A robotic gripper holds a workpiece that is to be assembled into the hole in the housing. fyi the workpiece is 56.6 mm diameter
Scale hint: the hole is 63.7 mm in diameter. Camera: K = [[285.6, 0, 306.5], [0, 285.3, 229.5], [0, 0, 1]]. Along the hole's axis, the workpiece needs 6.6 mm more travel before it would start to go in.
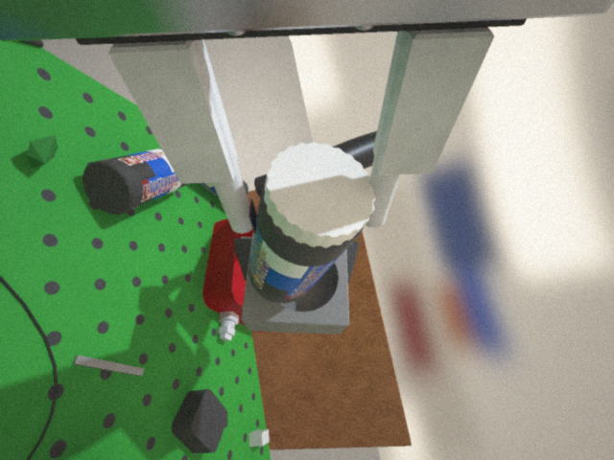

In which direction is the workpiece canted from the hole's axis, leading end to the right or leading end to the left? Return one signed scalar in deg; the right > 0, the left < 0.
-10
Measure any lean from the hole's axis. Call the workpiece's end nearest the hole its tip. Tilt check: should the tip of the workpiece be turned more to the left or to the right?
right
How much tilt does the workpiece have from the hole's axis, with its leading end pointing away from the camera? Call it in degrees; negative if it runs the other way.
2
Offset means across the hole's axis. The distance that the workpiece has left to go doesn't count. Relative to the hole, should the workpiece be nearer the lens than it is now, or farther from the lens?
Nearer
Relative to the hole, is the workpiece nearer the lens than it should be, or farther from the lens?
Farther
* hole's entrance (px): [302, 275]
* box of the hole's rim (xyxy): [266, 243, 338, 311]
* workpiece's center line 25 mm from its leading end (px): [286, 261]
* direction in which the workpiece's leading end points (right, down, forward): [-0.23, 0.44, 0.87]
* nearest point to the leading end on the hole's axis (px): [303, 273]
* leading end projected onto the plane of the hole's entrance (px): [282, 273]
